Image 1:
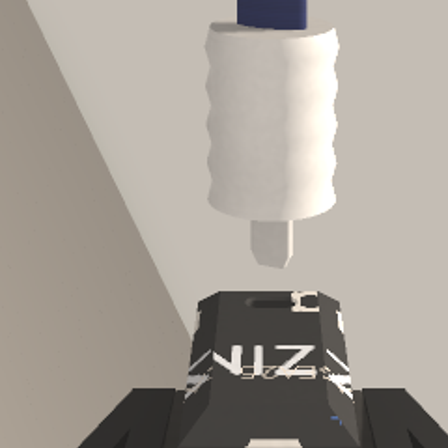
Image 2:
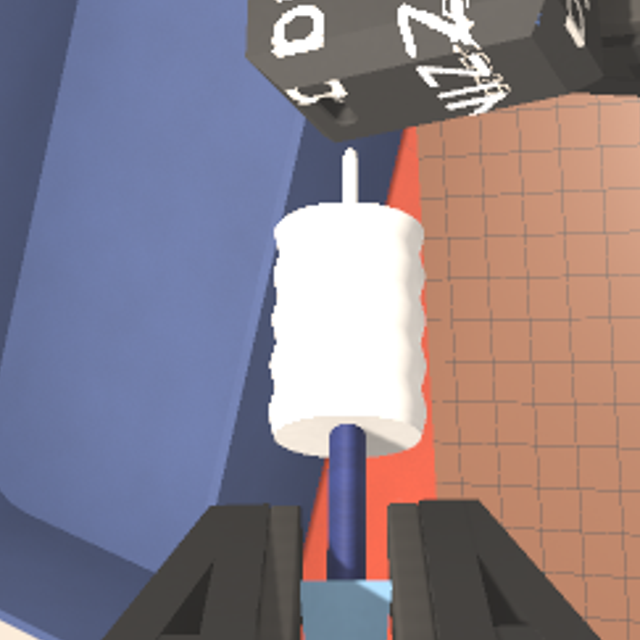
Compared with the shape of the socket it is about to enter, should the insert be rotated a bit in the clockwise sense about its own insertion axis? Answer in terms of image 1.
No
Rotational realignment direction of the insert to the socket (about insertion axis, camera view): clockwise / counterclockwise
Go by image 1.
counterclockwise
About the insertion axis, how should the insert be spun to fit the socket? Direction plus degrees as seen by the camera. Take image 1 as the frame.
CCW 25°
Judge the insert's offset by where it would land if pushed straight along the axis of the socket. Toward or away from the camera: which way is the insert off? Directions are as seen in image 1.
Toward the camera
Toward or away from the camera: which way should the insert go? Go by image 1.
Away from the camera
